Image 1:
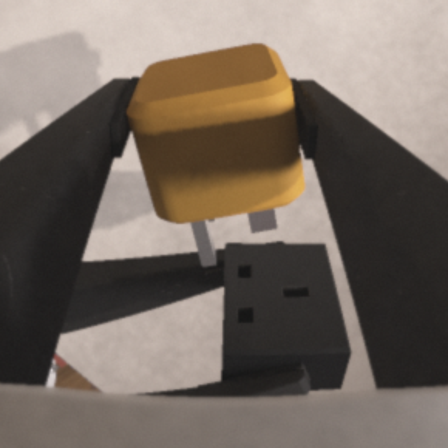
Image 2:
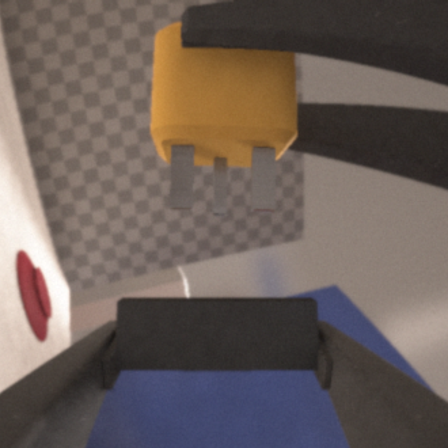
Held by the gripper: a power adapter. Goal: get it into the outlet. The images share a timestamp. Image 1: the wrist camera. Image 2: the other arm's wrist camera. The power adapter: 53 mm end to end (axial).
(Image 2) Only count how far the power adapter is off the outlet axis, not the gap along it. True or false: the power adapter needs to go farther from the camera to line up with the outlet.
True
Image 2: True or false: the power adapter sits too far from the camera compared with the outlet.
False
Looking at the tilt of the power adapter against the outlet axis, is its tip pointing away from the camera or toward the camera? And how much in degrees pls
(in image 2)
11 degrees away
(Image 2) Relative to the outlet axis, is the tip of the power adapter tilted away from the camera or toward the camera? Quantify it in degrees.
11 degrees away
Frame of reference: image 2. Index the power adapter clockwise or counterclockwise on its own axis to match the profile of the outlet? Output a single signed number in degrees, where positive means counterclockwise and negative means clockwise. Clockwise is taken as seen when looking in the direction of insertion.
-3
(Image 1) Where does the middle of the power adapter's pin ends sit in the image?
(239, 232)
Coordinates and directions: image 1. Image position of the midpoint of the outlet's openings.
(273, 291)
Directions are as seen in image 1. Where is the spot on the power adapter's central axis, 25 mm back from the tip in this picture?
(225, 162)
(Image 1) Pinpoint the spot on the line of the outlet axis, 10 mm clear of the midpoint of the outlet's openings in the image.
(276, 269)
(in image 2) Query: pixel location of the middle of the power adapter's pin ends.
(220, 214)
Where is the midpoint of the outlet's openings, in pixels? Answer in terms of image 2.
(219, 302)
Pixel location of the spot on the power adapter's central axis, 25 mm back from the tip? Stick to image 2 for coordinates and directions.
(221, 131)
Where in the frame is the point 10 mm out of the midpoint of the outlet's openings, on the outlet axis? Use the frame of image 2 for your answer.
(219, 270)
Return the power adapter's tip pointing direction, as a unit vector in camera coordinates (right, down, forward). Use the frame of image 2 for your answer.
[-0.01, 0.99, 0.15]
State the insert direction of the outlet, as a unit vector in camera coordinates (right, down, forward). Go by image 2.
[0.00, 1.00, -0.05]
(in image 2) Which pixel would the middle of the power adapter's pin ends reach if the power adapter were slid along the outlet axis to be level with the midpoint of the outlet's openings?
(220, 298)
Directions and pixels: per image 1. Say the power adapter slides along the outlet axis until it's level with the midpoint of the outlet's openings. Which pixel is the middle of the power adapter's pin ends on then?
(237, 291)
